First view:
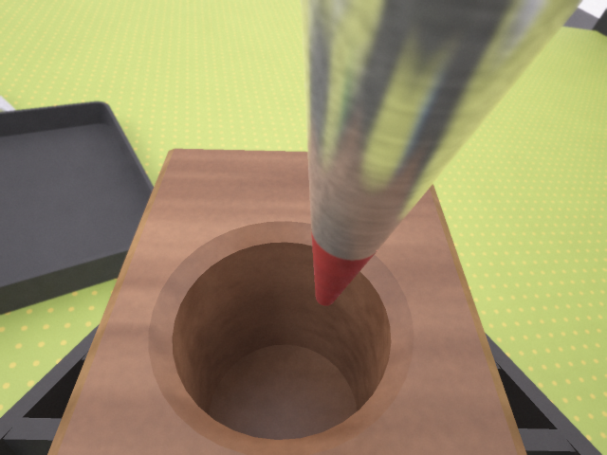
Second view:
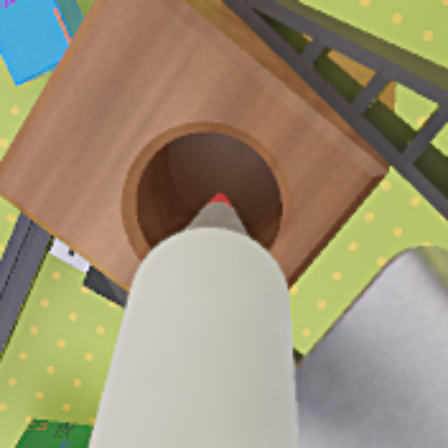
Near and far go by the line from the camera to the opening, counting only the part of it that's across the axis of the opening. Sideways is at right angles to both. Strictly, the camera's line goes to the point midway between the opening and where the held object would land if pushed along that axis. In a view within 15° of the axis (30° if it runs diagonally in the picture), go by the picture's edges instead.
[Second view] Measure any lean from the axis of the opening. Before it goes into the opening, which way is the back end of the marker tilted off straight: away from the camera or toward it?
The back end is tilted 4.1° toward the camera.
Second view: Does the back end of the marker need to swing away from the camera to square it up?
Yes
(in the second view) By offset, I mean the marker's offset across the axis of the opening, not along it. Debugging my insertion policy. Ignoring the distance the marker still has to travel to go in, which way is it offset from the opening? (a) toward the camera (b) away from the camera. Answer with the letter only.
a
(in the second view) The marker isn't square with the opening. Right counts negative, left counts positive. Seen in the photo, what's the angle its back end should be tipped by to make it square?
5.6°
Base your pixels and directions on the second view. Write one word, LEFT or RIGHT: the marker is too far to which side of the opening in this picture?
RIGHT
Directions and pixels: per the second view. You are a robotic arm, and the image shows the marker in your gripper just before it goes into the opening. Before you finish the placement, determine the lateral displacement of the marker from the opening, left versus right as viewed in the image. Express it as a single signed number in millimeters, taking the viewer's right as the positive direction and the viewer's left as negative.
+1 mm
